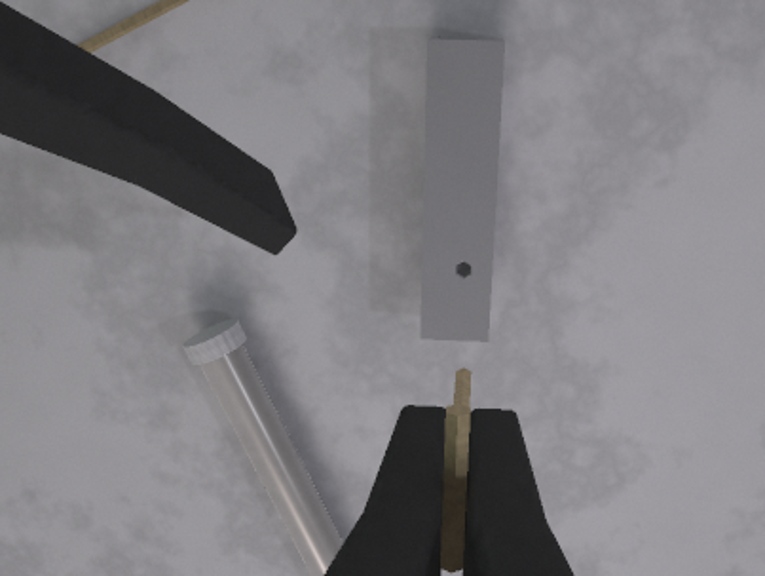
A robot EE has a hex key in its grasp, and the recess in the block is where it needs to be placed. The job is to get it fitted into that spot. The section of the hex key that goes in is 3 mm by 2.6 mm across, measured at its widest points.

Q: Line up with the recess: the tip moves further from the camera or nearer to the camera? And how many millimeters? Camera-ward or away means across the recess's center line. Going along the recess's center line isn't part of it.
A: further, 0.6 mm

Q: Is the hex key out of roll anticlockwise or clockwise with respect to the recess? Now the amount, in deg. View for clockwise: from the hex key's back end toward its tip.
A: Unclear from this view: probably between 26.0° clockwise and 11.0° anticlockwise. I'd look again from closer, or from another side.
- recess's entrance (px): (463, 269)
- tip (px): (463, 375)
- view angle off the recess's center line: 15.2°
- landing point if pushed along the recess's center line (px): (467, 267)
